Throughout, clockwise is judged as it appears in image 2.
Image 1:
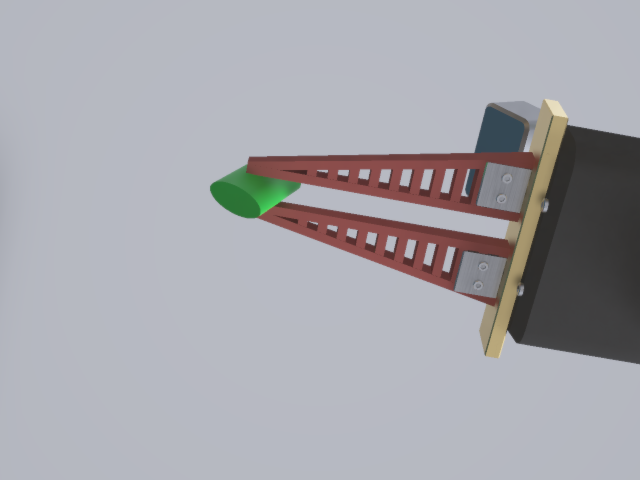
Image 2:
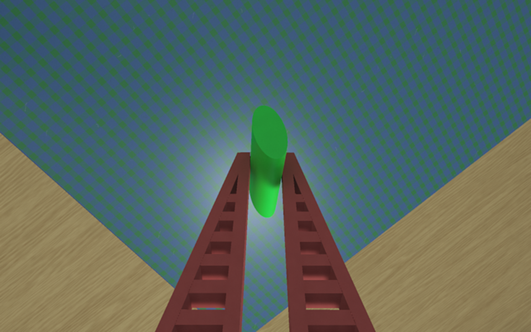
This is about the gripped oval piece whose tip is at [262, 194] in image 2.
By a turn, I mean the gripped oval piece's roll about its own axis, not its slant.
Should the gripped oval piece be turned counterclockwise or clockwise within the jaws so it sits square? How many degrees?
Clockwise, 13°
